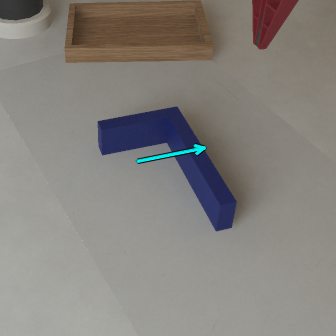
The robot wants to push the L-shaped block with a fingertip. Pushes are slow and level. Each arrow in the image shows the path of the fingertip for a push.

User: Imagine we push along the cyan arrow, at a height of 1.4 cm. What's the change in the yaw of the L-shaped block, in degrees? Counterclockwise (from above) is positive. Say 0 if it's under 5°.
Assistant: 0

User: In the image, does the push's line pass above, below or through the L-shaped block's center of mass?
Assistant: Through it

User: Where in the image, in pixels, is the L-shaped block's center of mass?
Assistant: [173, 152]

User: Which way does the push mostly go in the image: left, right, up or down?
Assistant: right

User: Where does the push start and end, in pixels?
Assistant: From [138, 161] to [203, 148]
